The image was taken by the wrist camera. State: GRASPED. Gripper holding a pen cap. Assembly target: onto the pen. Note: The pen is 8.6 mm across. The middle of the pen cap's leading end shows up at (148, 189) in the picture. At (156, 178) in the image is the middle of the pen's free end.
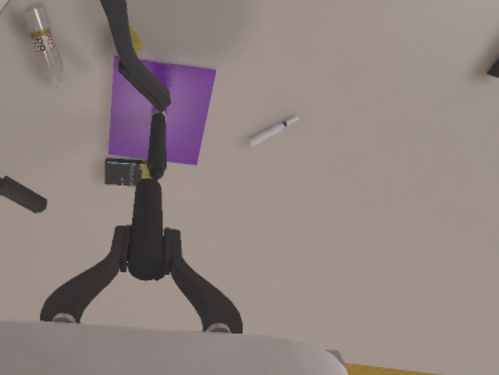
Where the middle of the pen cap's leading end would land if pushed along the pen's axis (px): (149, 179)
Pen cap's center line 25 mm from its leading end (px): (147, 216)
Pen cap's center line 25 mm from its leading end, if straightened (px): (146, 216)
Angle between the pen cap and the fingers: 1.1 degrees
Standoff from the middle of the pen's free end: 11.7 mm
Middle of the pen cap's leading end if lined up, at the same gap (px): (156, 188)
